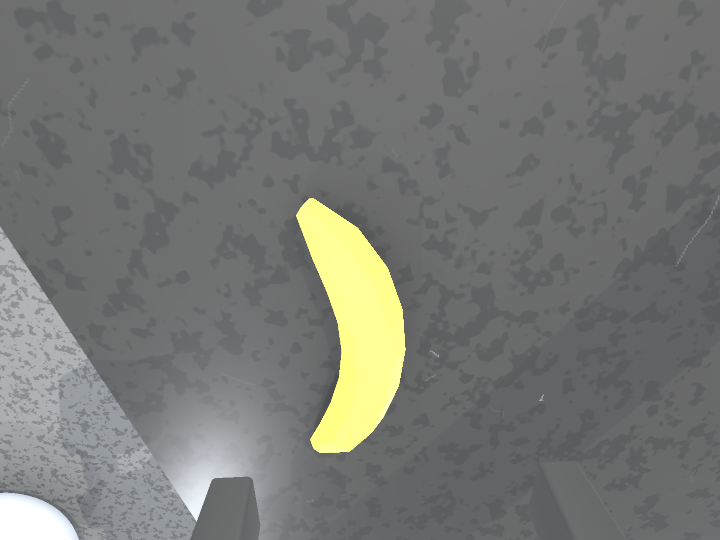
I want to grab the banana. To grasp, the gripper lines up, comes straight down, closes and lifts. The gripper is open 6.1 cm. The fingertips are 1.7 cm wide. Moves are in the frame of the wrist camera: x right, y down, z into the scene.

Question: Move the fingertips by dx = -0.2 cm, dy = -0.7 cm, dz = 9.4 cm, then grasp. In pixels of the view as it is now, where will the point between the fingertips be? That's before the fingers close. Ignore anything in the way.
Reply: (374, 373)

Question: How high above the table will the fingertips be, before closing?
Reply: 3.3 cm

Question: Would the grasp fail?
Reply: Yes

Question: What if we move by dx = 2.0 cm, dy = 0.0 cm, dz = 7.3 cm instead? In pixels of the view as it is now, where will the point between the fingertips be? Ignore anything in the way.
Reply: (435, 403)

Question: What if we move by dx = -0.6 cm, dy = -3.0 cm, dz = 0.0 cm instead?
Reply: (369, 360)

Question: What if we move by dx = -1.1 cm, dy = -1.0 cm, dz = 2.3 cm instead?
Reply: (349, 420)
